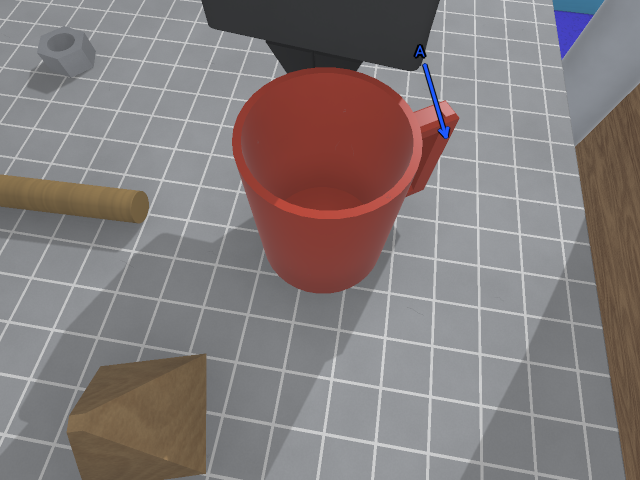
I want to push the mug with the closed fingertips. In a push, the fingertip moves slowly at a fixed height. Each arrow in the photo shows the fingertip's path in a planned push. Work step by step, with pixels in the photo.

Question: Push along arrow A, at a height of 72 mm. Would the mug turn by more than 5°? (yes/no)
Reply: Center of mass: (334, 199)
Path: (424, 65) to (446, 136)
Looking along the push, its line passes 53 mm left of the center of mass.
Pushing on the left turns it clockwise.
Answer: yes
